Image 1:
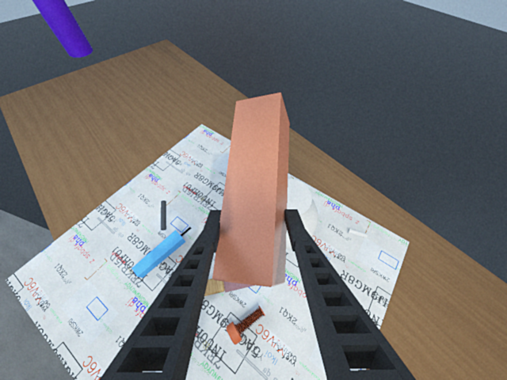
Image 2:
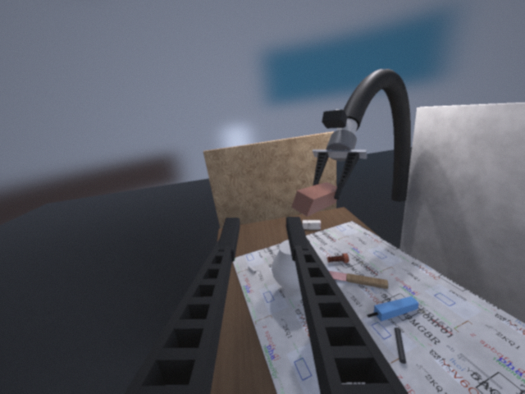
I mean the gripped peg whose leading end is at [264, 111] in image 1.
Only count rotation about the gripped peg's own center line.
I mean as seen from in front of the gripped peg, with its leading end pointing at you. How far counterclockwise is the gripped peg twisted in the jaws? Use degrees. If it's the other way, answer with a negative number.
-19
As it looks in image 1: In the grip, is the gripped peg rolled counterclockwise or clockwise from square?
Counterclockwise
